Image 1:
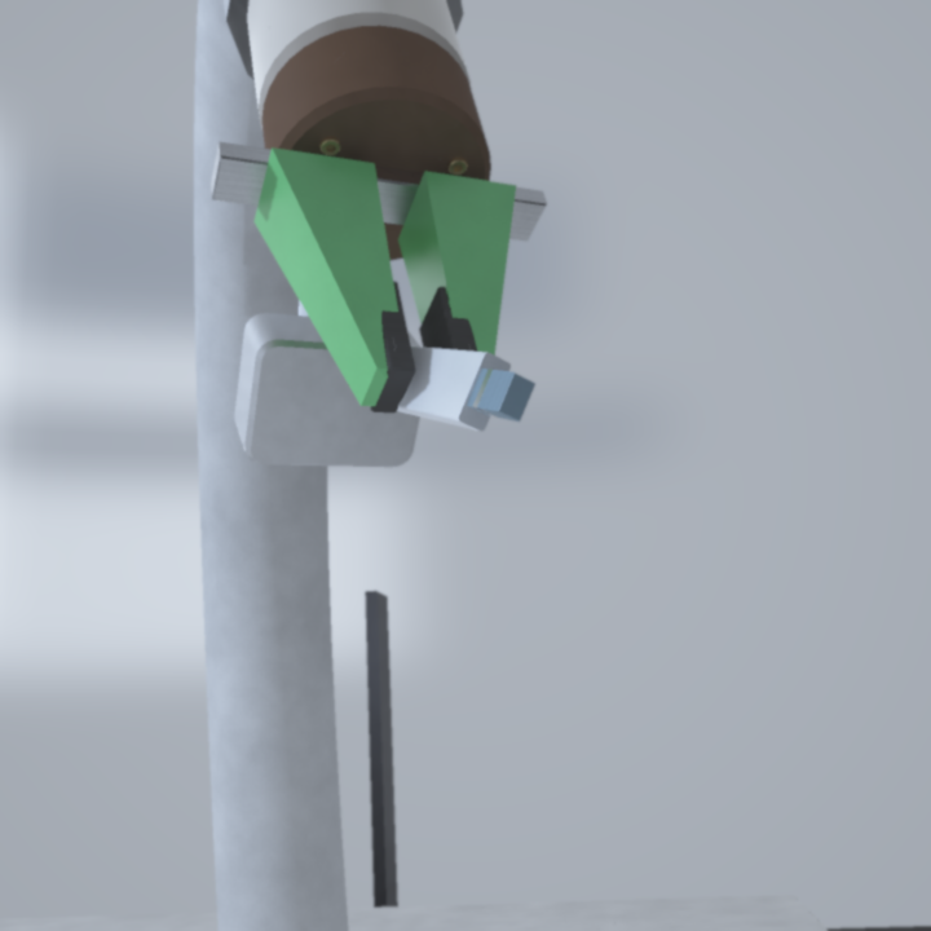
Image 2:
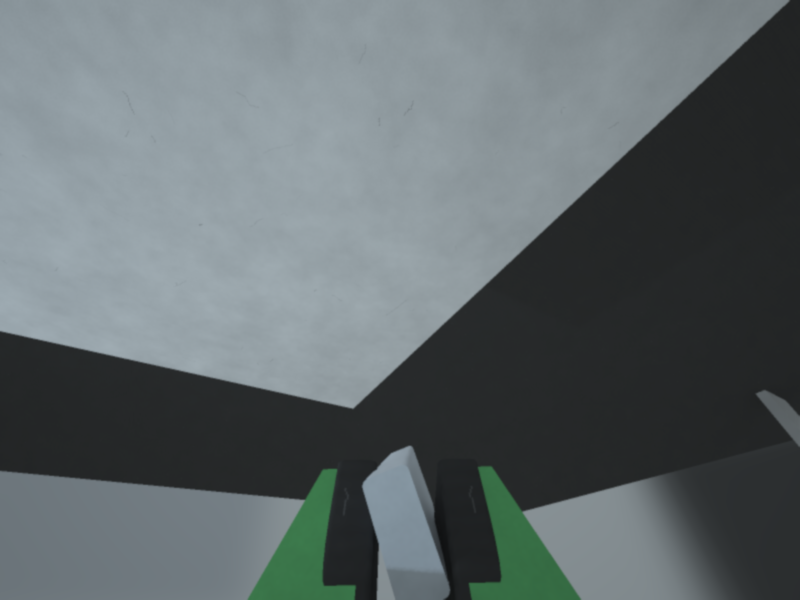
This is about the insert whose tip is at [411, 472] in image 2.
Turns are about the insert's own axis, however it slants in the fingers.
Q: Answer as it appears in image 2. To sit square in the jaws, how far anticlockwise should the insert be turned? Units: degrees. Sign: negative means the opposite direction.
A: -20

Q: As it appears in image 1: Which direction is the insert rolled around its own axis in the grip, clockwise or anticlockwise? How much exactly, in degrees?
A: 20° clockwise

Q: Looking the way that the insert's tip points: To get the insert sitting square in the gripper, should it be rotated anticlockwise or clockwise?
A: Clockwise
